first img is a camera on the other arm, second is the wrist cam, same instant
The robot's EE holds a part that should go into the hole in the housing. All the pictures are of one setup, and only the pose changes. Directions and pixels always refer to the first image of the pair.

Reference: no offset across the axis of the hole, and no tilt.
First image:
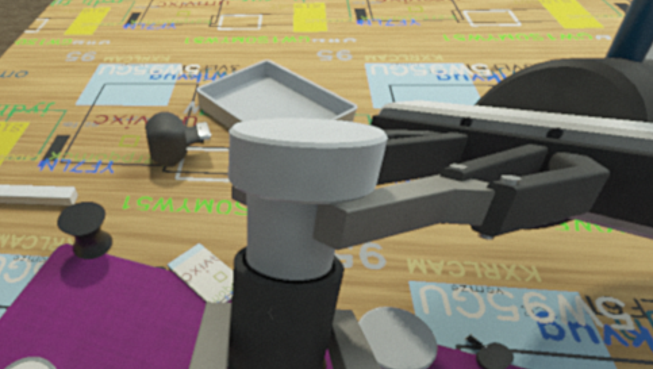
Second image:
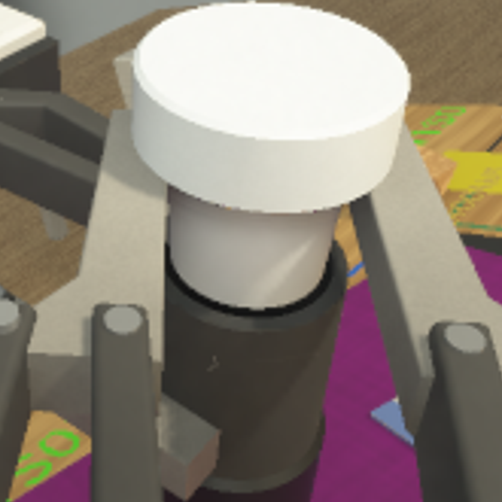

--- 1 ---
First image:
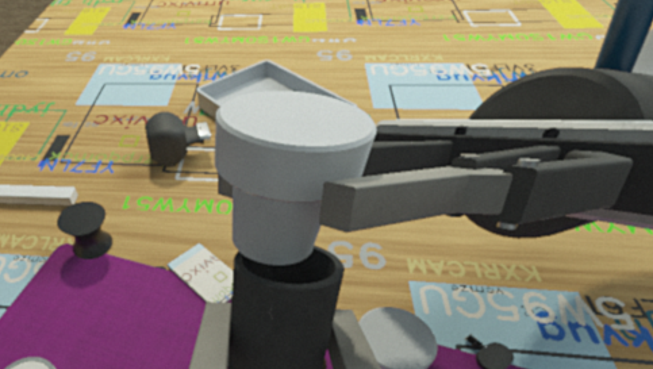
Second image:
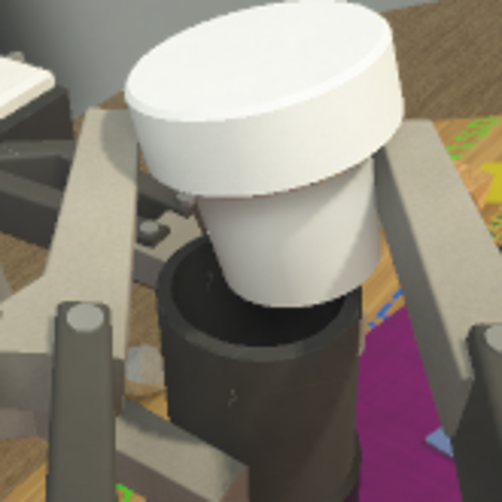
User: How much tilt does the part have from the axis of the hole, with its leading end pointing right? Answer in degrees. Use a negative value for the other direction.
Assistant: -4

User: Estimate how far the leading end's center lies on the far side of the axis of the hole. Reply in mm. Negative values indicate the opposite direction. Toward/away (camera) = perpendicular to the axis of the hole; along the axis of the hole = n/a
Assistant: +5

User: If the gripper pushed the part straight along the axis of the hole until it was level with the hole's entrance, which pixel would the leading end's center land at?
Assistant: [270, 253]

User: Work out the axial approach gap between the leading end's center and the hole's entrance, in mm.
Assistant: 5

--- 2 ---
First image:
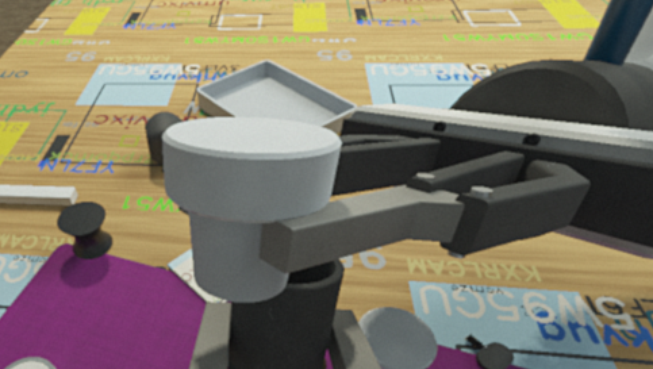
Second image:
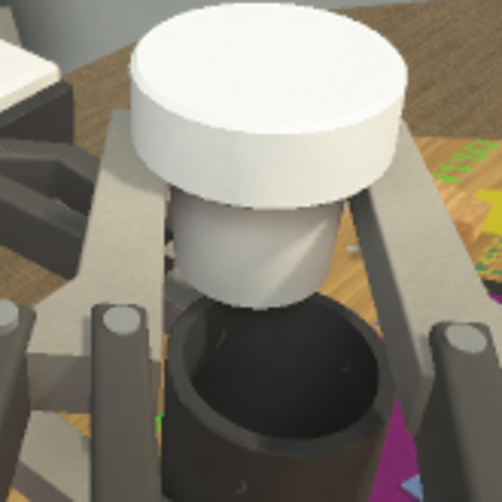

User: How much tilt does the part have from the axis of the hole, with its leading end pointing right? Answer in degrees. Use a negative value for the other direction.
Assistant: -1

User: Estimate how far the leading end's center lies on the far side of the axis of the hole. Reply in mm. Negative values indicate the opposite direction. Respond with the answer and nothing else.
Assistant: -17

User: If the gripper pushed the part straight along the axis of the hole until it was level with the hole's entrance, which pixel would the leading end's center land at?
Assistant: [239, 282]

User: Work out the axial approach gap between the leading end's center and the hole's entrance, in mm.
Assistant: 2

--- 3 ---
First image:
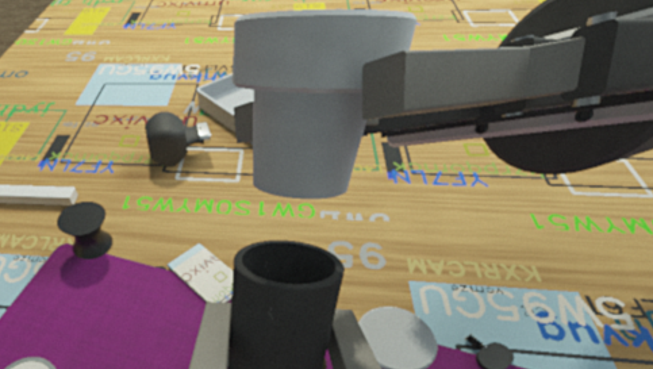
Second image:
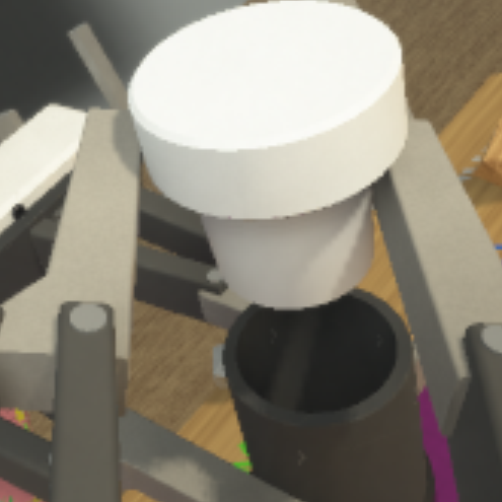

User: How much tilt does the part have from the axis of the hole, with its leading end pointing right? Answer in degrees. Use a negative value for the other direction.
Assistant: 0

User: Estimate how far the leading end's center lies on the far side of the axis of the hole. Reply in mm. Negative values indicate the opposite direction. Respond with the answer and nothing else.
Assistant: 0

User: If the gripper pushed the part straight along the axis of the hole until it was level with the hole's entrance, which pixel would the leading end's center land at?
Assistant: [288, 261]

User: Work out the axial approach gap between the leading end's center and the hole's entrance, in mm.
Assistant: 26

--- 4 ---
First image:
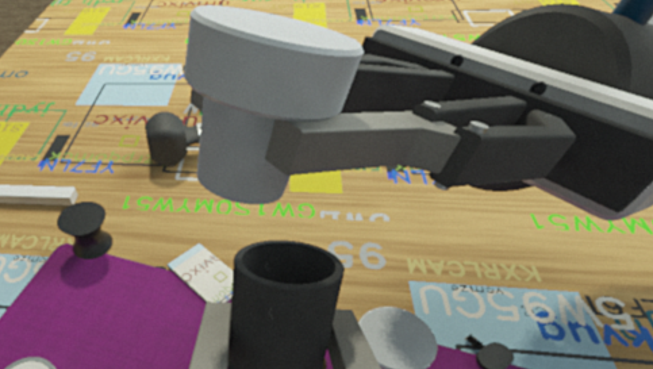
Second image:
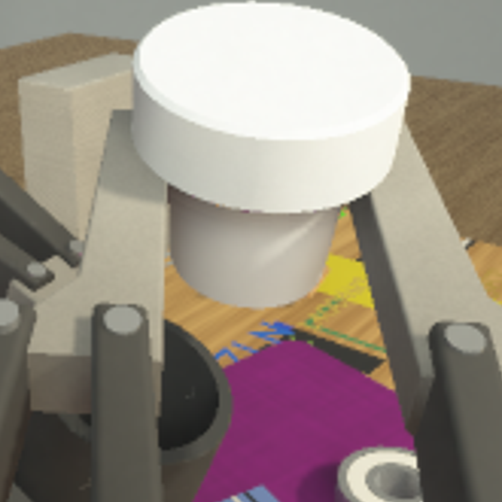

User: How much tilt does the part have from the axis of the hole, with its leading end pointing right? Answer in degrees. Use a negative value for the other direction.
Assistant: -11

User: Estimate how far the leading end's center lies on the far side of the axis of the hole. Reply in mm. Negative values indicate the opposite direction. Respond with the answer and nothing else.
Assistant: +2

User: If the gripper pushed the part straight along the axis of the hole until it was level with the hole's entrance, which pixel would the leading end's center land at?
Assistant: [236, 254]

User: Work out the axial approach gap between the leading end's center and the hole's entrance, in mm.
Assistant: 25
